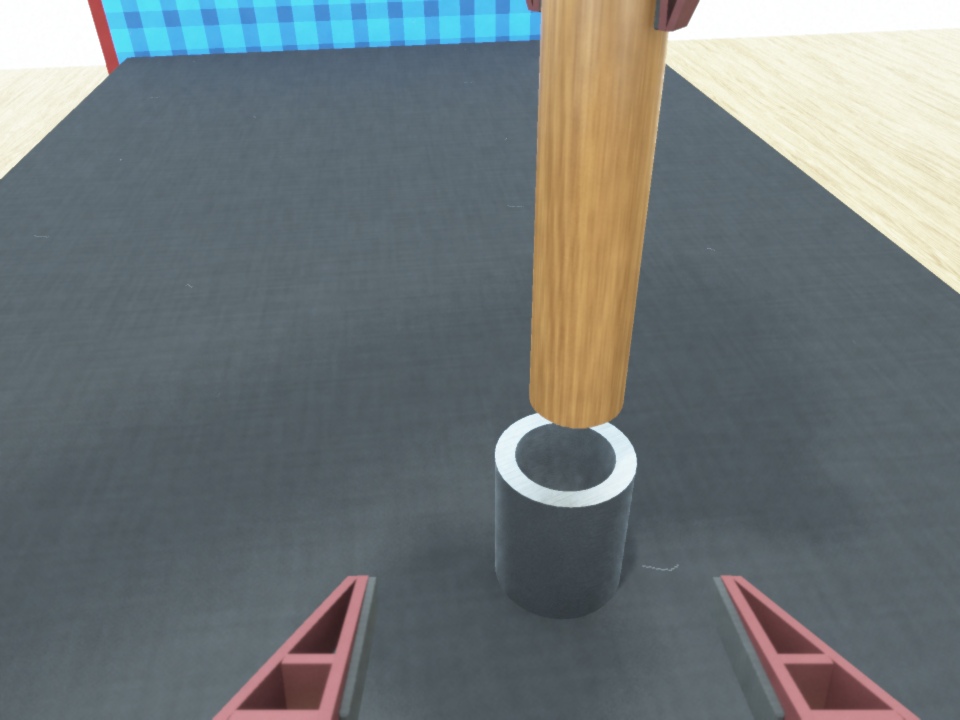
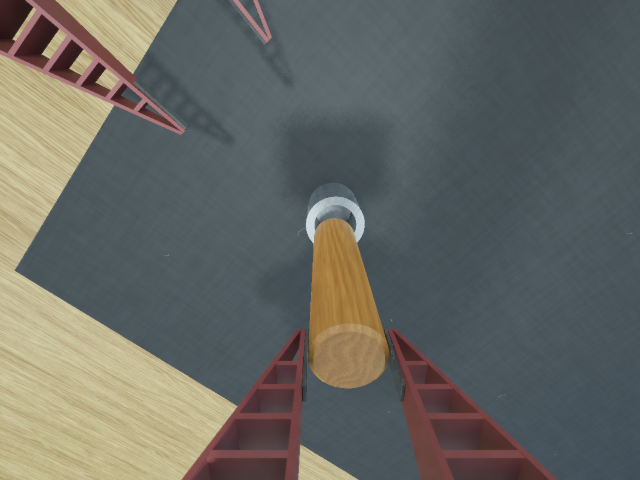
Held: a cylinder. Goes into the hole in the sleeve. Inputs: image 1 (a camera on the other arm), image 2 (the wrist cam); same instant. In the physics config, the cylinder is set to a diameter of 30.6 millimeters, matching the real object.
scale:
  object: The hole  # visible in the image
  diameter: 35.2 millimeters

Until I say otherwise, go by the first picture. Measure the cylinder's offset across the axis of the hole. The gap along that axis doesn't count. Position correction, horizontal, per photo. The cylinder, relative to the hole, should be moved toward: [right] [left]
Left
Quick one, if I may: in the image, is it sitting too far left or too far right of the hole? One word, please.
right
